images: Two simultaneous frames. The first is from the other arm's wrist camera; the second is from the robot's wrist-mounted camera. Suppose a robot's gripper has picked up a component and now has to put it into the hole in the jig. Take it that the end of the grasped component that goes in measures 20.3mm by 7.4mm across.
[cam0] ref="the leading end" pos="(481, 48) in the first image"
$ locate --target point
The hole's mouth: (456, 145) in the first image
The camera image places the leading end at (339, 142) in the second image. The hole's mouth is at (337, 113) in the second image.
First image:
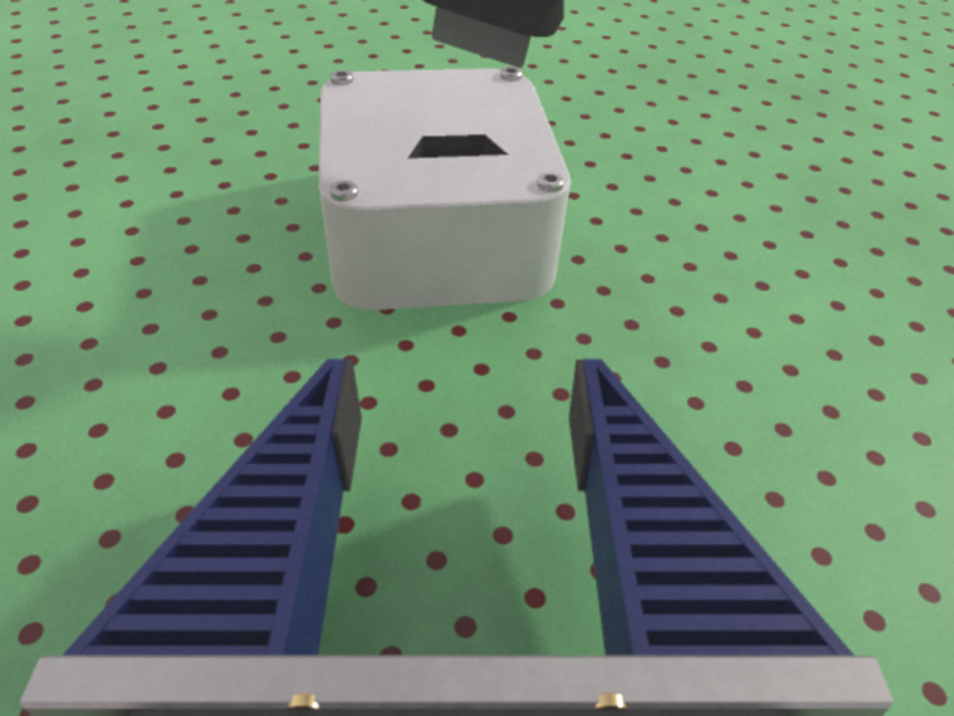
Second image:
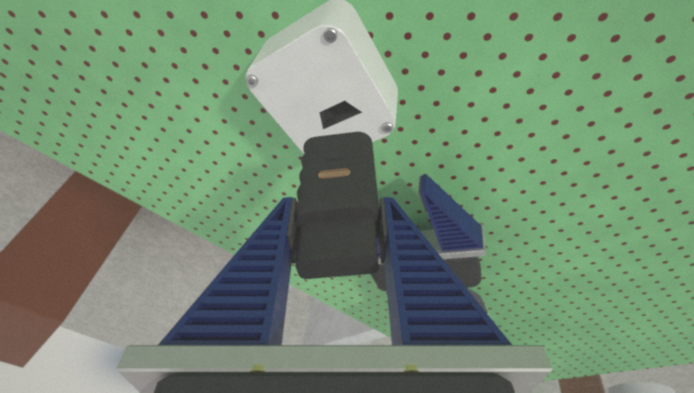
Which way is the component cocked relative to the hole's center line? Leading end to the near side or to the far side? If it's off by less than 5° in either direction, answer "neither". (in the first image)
neither
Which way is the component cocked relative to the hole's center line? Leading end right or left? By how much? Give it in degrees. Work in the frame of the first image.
left, 9°
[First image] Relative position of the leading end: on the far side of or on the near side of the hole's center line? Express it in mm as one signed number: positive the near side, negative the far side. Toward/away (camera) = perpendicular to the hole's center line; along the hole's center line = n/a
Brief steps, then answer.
The first image: leading end at (481, 48), hole at (456, 145)
The second image: leading end at (339, 142), hole at (337, 113)
Let g be the gap along the axis, d the offset away from the first image's camera, and s the offset to the right in the first image
s ≈ 4.8 mm
In the first image it looks 19.9 mm out along the axis: 0.86 g + 0.51 d - 0.01 s = 19.9
In the second image it looks 11.9 mm out along the axis: 0.59 g - 0.65 d - 0.48 s = 11.9
Solving: g = 23.5 mm, d = -0.5 mm
Answer: 0.5
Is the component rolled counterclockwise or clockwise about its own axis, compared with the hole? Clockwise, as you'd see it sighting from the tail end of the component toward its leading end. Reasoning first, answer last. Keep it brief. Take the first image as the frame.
Across its leading end, its midline runs from (440, 35) to (522, 62)
Matched to the hole, that would run from (438, 42) to (522, 54)
So it's rolled about 23° clockwise
Answer: clockwise
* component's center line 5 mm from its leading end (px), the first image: (486, 24)
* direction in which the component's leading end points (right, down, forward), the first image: [-0.20, 0.69, 0.69]
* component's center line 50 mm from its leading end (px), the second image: (338, 224)
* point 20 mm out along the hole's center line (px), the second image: (330, 139)
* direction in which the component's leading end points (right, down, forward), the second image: [0.00, -0.68, 0.73]
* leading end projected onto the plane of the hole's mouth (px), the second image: (346, 112)
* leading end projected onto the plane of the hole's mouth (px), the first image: (476, 148)
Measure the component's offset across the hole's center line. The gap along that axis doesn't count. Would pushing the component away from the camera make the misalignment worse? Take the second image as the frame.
No
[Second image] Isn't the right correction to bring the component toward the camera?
No
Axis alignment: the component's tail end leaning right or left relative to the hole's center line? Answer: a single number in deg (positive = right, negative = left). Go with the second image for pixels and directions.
7
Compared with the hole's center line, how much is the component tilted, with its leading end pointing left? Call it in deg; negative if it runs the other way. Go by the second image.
7
